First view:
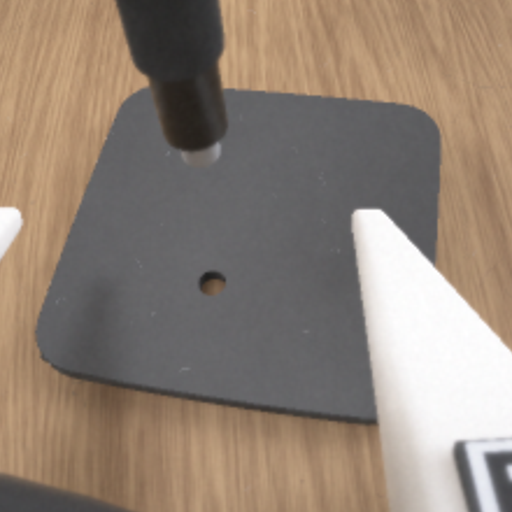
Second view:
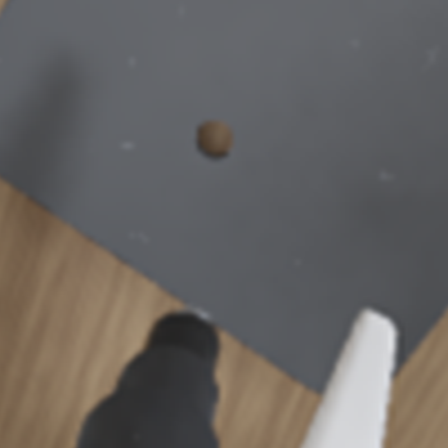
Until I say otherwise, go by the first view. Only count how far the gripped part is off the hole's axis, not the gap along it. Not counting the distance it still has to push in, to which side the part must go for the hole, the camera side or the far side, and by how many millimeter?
To the far side, 13.6 mm.
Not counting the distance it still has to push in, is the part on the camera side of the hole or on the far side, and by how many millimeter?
On the camera side, 13.6 mm.
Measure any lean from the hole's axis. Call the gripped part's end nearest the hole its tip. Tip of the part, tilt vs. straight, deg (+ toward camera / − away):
-2°
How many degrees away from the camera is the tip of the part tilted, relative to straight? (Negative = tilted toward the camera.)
2°
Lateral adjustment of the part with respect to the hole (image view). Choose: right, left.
Left
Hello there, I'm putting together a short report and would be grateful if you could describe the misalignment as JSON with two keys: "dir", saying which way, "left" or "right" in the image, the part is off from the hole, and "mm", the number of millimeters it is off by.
{"dir": "right", "mm": 4.6}
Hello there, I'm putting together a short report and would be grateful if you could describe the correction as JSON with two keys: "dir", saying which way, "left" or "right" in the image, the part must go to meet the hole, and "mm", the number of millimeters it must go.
{"dir": "left", "mm": 4.6}
